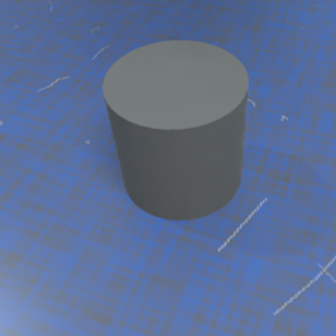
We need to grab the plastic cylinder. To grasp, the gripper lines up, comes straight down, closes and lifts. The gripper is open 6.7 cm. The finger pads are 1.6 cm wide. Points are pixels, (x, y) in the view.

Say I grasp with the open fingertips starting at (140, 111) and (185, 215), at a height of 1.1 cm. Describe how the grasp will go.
It's held firmly, and lifts cleanly.
